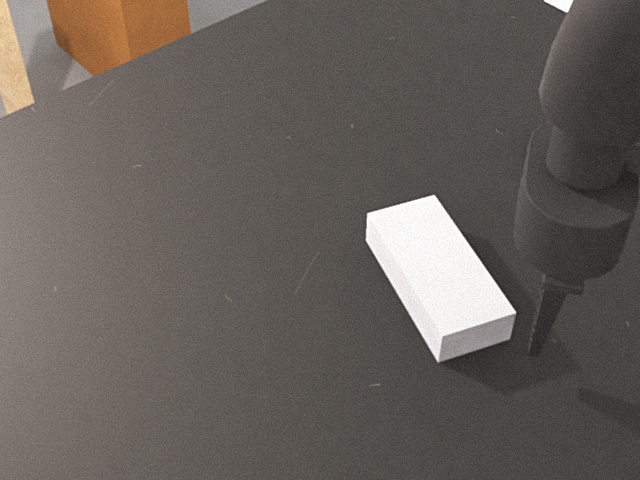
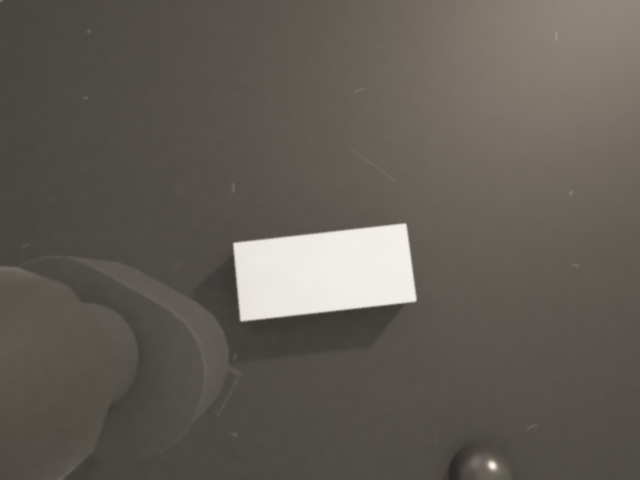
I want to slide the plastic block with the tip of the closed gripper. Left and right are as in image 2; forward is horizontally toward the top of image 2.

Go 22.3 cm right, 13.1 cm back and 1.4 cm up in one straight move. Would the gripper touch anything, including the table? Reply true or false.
false
